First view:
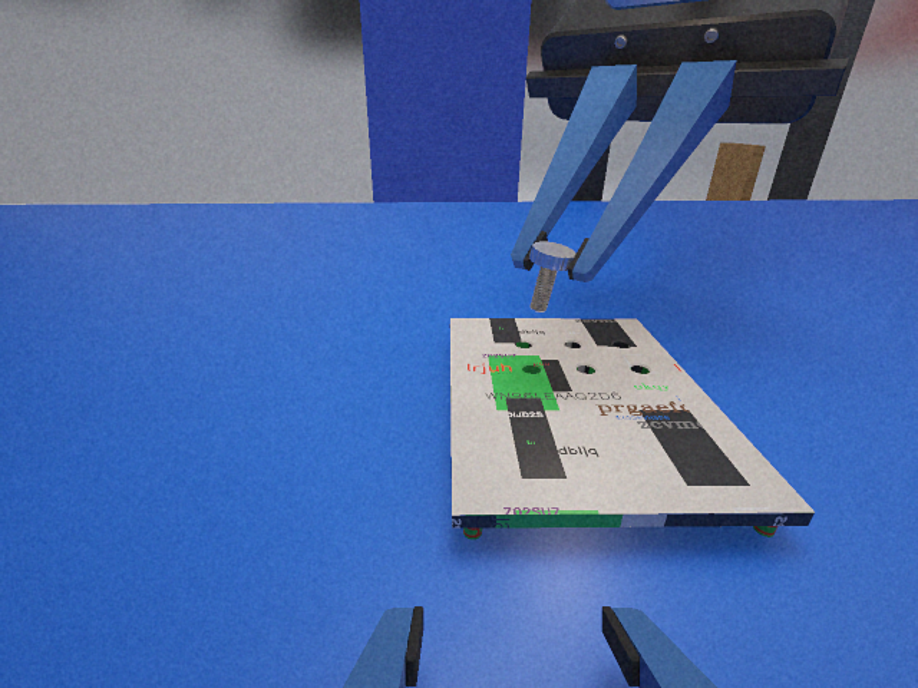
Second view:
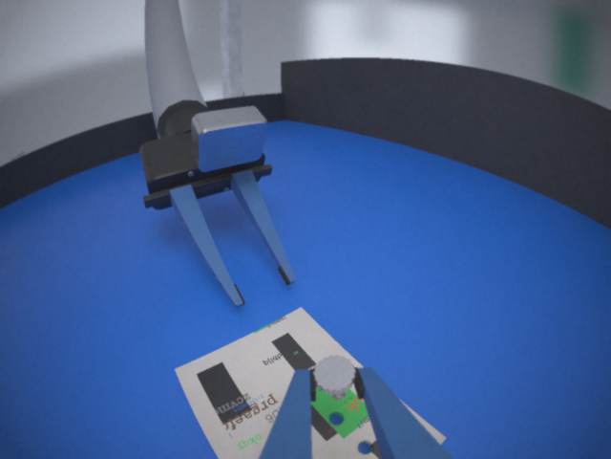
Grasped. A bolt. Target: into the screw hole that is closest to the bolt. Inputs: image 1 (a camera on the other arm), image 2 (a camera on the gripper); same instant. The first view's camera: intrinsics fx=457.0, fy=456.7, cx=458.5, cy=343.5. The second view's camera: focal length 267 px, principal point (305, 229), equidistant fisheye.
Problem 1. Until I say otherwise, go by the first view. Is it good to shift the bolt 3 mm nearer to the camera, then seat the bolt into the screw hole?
No. That move goes the wrong way. Swing the bolt's tail end 9° to the left and 3° further from the camera, pivoting on its tip. Shift the bolt 3 mm further from the camera. Then guide it straight in.
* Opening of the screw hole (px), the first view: (531, 368)
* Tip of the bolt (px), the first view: (537, 308)
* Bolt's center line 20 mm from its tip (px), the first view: (553, 254)
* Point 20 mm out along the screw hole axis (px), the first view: (536, 319)
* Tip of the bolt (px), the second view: (338, 394)
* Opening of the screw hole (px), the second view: (336, 418)
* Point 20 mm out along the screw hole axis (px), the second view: (341, 404)
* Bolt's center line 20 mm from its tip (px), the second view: (334, 374)
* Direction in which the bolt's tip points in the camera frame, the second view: [0.17, 0.83, 0.53]
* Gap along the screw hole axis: 26 mm
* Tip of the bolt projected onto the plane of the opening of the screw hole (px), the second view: (333, 413)
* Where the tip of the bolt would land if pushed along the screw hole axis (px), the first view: (531, 372)
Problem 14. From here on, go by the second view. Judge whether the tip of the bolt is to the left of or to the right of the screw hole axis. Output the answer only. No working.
Left
